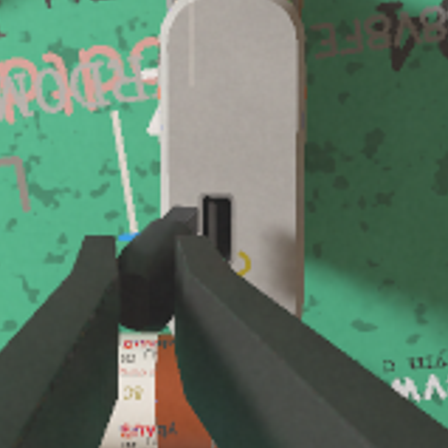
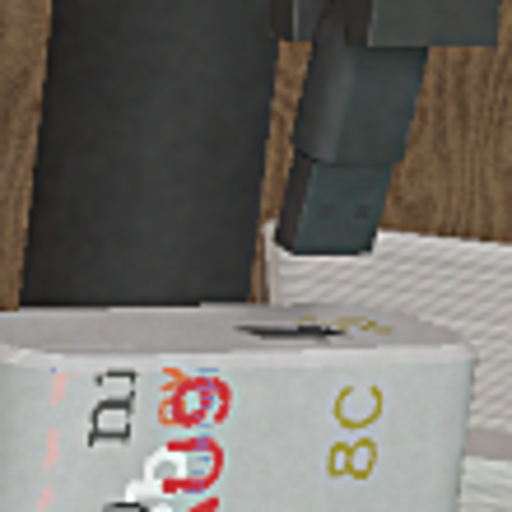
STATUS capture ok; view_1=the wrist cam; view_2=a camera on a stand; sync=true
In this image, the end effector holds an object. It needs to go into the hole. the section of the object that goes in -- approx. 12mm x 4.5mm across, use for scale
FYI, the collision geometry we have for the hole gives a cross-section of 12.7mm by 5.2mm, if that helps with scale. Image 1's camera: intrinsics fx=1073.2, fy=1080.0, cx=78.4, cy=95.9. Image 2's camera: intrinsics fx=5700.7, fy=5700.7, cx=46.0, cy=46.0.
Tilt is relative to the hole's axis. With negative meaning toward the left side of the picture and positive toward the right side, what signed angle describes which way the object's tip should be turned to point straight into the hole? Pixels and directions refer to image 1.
-11°
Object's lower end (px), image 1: (185, 239)
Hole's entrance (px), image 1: (216, 229)
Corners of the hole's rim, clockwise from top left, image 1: (202, 196), (230, 196), (230, 262), (202, 262)
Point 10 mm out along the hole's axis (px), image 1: (215, 245)
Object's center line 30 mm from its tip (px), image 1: (139, 293)
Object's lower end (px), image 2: (322, 248)
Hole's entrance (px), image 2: (293, 332)
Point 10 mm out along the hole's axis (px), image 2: (303, 250)
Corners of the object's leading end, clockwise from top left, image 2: (270, 241), (351, 240), (373, 255), (292, 256)
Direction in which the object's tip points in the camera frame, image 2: [-0.21, 0.93, 0.29]
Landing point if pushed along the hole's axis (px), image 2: (310, 342)
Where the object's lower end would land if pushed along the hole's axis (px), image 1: (188, 221)

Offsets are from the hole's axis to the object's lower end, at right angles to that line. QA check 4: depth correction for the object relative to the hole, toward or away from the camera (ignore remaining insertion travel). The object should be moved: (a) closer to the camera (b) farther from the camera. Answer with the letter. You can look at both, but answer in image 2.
b

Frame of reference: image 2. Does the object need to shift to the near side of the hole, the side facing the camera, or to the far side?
far

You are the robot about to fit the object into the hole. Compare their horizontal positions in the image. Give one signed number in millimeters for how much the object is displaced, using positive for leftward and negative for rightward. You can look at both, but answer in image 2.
-2.2 mm

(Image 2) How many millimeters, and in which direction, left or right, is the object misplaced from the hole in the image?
2.2 mm, right
